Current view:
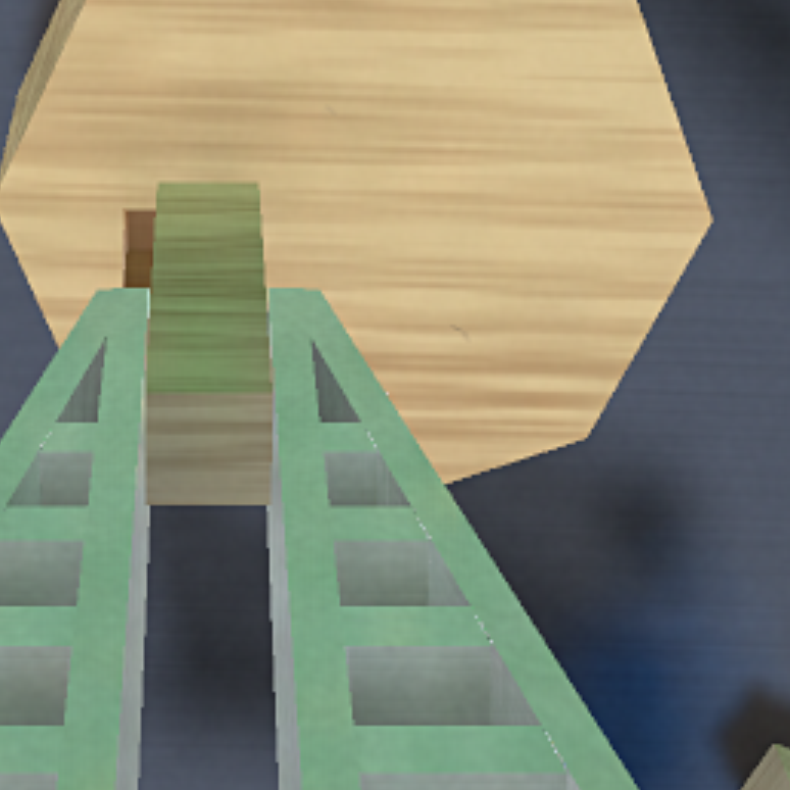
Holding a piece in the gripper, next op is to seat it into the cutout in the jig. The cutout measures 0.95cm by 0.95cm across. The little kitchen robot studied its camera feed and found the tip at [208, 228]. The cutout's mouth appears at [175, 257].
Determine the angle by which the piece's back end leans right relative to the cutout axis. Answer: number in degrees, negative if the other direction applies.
0
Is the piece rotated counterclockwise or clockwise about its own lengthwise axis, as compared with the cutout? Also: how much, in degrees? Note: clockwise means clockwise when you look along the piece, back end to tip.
2° counterclockwise
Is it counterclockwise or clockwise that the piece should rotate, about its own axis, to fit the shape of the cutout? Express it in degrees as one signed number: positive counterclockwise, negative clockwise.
-2
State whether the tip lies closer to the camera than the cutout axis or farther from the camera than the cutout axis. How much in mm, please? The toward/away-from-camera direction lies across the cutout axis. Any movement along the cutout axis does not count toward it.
7.2 mm closer
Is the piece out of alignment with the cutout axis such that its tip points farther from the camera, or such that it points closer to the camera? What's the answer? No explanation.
farther
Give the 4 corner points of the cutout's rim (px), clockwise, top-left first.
[123, 208], [229, 211], [225, 304], [122, 302]
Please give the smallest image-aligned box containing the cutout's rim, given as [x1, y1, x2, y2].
[122, 208, 229, 304]
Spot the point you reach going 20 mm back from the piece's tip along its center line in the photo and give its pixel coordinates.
[208, 364]
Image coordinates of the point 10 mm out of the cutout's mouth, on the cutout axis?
[172, 322]
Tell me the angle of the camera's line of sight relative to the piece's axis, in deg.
29
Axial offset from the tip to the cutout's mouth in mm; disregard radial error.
7.2 mm
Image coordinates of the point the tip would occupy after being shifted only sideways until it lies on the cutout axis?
[173, 302]
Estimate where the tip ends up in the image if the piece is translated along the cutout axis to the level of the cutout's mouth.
[208, 186]
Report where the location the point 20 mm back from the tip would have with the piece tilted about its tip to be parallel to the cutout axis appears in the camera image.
[208, 373]
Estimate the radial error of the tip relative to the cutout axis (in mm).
7.8
